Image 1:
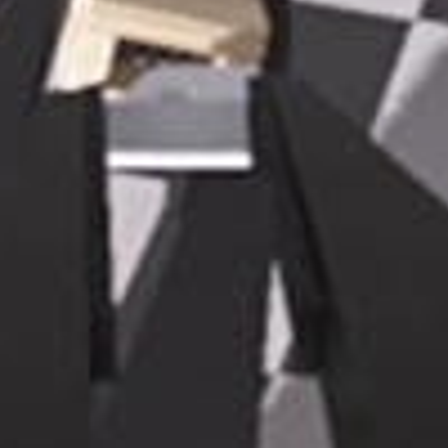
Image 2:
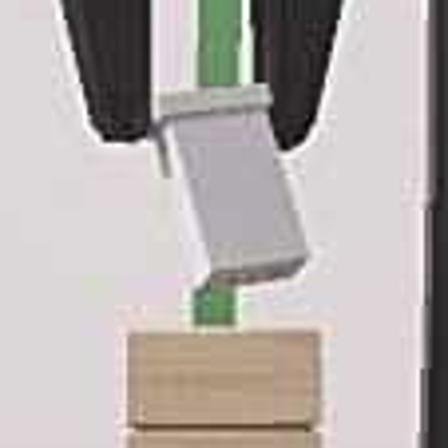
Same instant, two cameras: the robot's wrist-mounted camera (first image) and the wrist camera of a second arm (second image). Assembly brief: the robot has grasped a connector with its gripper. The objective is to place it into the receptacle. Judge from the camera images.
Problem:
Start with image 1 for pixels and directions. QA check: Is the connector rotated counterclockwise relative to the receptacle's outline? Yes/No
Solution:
Yes
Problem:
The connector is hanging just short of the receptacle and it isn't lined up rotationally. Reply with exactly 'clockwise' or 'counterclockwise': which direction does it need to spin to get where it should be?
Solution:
clockwise
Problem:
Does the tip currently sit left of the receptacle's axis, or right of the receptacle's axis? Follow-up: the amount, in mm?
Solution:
Right, 3.0 mm
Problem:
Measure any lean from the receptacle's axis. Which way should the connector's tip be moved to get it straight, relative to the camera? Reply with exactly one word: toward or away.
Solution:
toward
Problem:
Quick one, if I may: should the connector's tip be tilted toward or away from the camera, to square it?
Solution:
Toward
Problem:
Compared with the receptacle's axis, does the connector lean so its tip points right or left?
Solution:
Right
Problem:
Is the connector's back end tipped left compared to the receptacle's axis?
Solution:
Yes
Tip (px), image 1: (203, 94)
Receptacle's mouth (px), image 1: (164, 73)
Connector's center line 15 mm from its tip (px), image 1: (179, 128)
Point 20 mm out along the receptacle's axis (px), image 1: (177, 181)
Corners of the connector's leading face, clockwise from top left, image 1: (149, 68), (257, 66), (258, 120), (150, 121)
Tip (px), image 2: (254, 277)
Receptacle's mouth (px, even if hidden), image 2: (221, 333)
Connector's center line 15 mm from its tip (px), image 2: (208, 120)
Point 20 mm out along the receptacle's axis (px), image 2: (219, 99)
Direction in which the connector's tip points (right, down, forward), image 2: [0.24, 0.87, -0.43]
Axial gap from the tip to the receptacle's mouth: 4.8 mm
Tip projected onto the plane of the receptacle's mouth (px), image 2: (254, 334)
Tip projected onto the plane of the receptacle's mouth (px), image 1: (199, 70)
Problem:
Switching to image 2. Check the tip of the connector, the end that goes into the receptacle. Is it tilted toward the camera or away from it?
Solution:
Toward the camera
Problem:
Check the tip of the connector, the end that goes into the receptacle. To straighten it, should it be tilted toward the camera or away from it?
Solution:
Away from it
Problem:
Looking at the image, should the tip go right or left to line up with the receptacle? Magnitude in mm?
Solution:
Left, 2.8 mm
